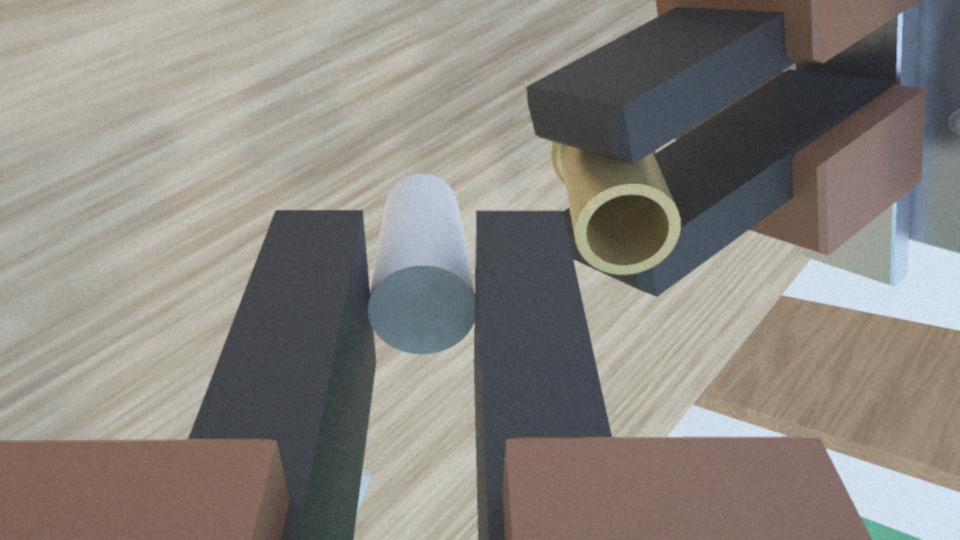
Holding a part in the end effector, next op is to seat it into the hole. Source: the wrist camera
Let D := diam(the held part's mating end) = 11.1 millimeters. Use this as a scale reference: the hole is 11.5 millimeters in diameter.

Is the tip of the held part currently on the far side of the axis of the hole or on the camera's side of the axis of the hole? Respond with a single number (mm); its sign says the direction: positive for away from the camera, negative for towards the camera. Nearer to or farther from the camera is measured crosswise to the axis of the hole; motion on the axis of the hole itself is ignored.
-7

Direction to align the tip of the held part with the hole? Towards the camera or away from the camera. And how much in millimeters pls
away, 7 mm

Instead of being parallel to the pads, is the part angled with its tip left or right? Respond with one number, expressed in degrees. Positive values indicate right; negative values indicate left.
-3

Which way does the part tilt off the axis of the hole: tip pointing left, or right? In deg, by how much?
left, 5 degrees

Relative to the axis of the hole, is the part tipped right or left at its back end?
right

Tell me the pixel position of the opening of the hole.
[627, 230]

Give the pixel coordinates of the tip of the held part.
[421, 206]

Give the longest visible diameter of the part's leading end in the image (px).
71 px

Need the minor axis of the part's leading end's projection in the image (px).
63 px

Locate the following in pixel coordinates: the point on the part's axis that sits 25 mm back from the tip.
[422, 311]

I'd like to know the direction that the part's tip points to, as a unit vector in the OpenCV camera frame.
[-0.06, -0.52, 0.85]

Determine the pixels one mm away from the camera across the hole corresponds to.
6.2

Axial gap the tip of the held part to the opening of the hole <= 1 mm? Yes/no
yes

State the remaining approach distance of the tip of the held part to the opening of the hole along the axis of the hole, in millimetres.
1 mm

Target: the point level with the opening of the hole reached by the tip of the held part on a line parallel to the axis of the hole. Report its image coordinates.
[422, 204]
